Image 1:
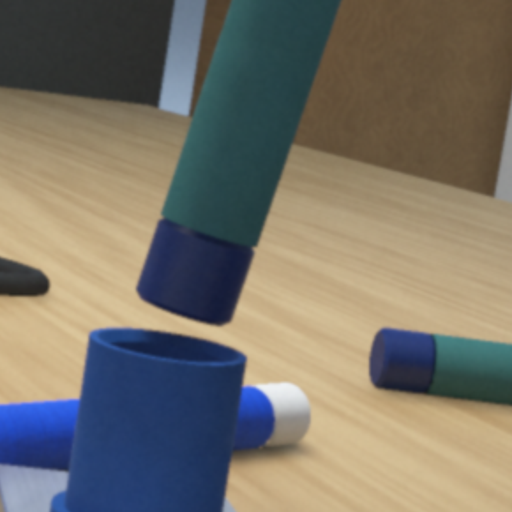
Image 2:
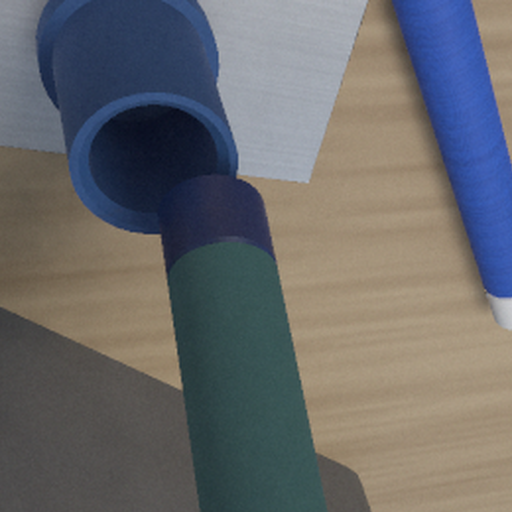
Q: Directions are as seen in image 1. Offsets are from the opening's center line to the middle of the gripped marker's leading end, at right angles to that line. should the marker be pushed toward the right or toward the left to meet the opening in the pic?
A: toward the left
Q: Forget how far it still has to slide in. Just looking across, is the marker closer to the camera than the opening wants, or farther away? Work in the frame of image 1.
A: farther away
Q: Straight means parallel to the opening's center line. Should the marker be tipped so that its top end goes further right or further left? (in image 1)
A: left
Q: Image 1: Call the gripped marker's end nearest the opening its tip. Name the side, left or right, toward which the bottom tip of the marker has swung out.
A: left
